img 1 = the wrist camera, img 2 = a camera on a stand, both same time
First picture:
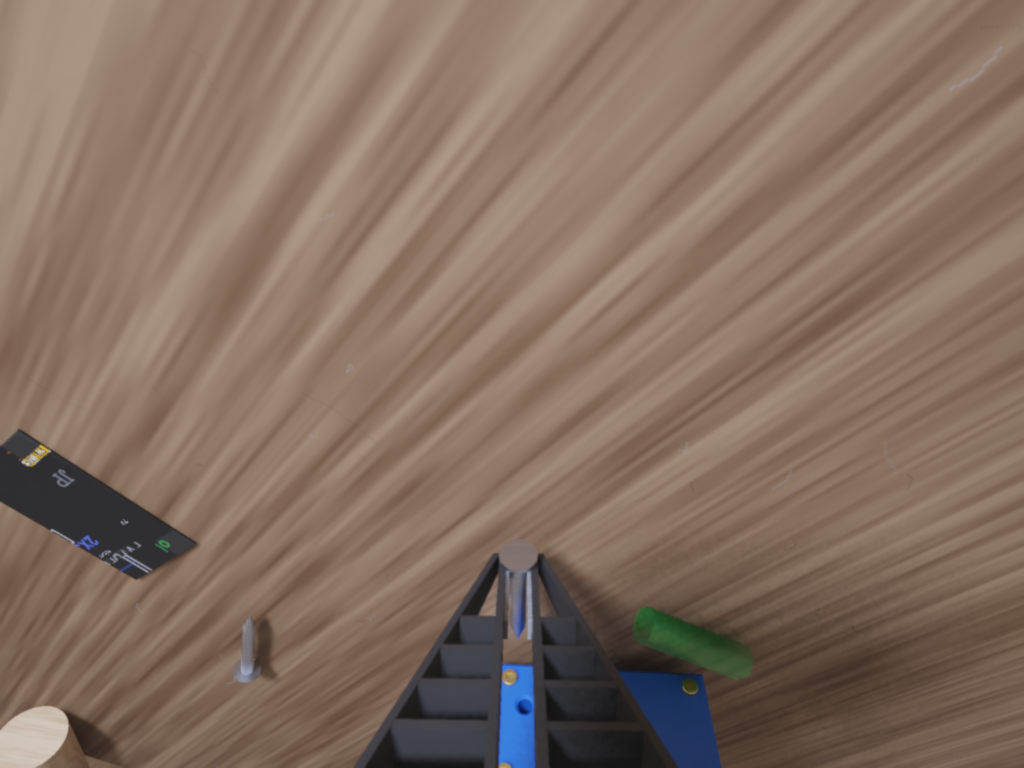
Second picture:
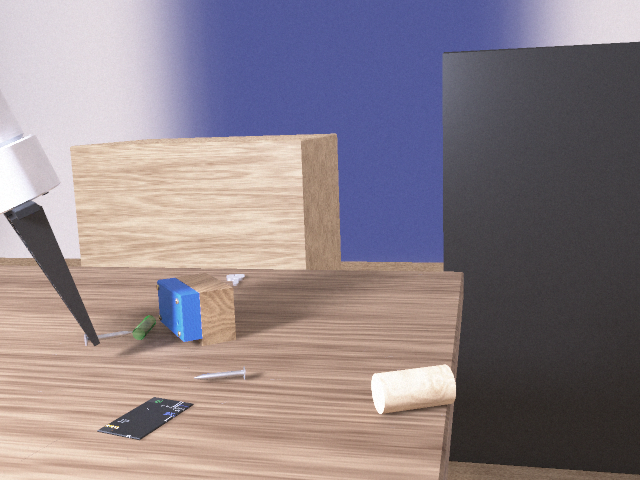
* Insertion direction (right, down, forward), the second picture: [0.88, -0.11, 0.46]
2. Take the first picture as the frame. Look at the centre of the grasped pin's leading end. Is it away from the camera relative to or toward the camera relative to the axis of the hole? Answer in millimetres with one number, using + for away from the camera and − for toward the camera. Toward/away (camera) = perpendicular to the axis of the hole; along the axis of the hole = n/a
1
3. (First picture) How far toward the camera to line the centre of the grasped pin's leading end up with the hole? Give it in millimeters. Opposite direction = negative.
1
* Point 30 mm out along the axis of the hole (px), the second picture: (141, 329)
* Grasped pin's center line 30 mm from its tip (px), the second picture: (93, 338)
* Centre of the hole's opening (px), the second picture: (177, 322)
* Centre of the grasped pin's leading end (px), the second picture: (132, 332)
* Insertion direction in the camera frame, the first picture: [0.00, 0.80, 0.60]
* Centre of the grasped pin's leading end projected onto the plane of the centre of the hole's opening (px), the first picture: (517, 703)
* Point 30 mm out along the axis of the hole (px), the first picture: (526, 654)
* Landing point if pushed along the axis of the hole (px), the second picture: (178, 324)
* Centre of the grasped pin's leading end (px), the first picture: (517, 637)
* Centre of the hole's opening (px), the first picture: (524, 705)
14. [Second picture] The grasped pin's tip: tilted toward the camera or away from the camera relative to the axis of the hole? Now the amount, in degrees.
0 deg
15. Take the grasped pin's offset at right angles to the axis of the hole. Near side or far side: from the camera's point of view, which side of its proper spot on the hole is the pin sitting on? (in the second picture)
Near side
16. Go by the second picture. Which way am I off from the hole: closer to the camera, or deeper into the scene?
Closer to the camera.
